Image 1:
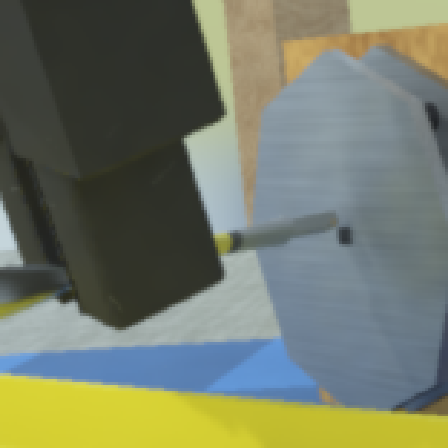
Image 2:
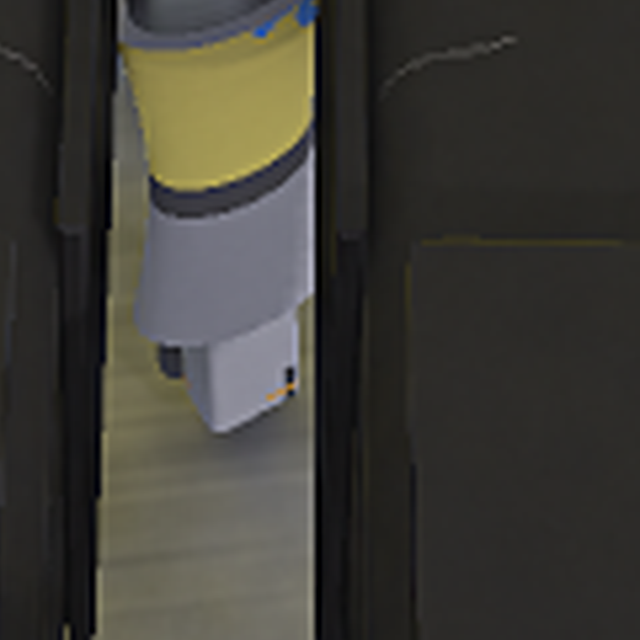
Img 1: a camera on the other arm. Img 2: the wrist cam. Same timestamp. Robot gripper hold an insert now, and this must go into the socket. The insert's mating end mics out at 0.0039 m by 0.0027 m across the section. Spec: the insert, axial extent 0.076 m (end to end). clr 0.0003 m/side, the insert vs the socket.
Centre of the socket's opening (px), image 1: [344, 236]
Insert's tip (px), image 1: [332, 220]
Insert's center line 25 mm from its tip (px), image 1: [203, 248]
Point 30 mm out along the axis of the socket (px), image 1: [187, 262]
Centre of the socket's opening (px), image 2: [212, 336]
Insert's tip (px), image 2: [241, 387]
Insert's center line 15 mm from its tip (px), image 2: [234, 217]
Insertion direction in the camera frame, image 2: [-0.02, 0.40, 0.91]
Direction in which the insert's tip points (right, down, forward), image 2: [0.00, 0.44, 0.90]
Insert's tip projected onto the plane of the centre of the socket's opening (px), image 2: [241, 403]
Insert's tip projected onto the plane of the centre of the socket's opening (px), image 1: [340, 218]

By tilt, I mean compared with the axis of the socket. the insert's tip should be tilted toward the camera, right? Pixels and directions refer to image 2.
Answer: no

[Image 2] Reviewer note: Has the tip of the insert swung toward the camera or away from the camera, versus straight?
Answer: The tip has swung 3° toward the camera.

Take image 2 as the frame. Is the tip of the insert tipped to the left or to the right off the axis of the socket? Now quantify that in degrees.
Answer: 1° right

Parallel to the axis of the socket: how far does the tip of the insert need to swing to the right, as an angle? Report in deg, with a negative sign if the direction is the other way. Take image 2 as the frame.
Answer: -1

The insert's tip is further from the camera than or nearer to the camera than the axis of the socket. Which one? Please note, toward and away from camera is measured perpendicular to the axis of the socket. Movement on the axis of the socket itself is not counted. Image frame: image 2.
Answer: Nearer

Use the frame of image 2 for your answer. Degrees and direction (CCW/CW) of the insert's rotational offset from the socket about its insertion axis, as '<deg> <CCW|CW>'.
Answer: 21 CCW

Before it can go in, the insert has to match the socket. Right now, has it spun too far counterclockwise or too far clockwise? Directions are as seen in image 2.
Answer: counterclockwise

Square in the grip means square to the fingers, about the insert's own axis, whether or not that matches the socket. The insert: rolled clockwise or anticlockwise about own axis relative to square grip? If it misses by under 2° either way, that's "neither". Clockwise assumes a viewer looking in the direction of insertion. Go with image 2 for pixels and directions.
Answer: Anticlockwise

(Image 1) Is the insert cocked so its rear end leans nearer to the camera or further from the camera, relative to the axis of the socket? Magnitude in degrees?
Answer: 0°

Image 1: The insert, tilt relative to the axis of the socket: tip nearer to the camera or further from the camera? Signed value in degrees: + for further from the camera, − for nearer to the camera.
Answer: 0
